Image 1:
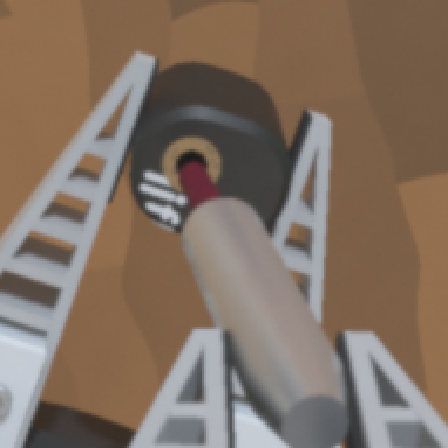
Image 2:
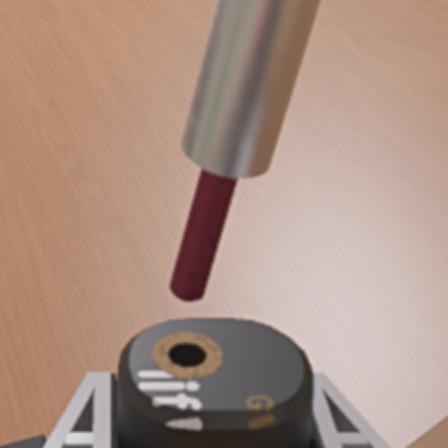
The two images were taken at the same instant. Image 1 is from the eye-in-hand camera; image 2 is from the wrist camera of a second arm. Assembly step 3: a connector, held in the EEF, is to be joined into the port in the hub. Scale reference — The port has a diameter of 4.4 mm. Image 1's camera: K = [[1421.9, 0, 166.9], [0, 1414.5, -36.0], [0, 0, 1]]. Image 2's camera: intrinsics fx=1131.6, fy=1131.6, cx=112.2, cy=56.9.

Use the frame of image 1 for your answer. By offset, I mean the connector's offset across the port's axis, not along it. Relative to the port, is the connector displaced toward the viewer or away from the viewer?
Toward the viewer

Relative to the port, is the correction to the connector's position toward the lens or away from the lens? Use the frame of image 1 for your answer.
Away from the lens

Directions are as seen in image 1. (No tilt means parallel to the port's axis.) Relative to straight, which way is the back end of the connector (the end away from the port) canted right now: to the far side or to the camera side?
Far side

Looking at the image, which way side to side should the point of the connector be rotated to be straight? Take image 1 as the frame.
Right
